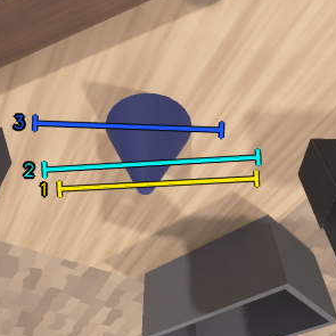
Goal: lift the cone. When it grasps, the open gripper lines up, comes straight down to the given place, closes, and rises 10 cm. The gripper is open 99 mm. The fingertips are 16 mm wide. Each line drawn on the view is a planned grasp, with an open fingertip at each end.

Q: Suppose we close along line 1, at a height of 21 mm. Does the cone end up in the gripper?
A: No
